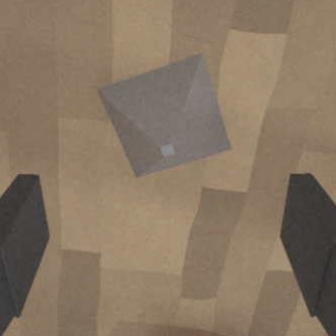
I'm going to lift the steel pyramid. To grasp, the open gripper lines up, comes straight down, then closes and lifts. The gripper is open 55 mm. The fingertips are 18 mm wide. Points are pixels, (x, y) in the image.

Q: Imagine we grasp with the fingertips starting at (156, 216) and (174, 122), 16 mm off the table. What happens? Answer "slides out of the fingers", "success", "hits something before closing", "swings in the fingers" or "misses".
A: hits something before closing
